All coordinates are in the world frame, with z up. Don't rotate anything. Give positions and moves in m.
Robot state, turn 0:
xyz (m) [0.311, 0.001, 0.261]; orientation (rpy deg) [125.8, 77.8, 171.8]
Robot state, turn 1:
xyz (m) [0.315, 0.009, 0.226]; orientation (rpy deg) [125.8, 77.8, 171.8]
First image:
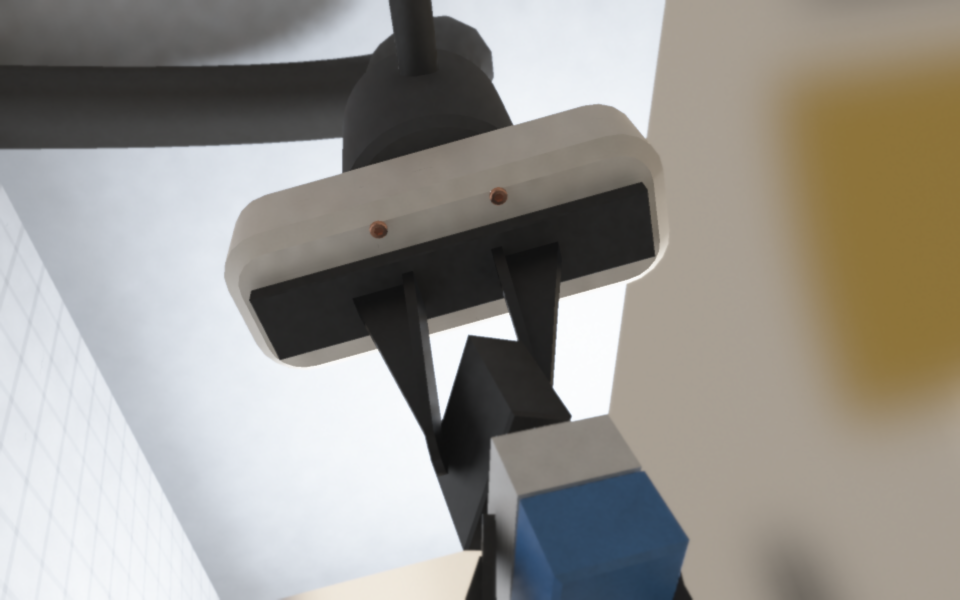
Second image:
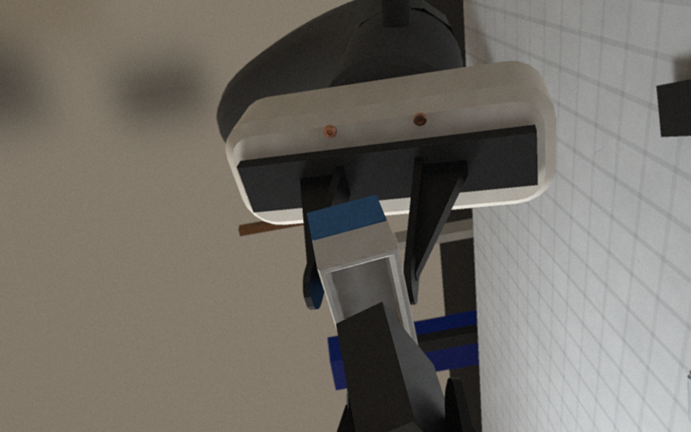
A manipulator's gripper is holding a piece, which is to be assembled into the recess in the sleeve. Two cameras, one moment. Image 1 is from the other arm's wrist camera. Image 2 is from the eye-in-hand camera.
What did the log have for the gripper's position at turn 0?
[0.311, 0.001, 0.261]
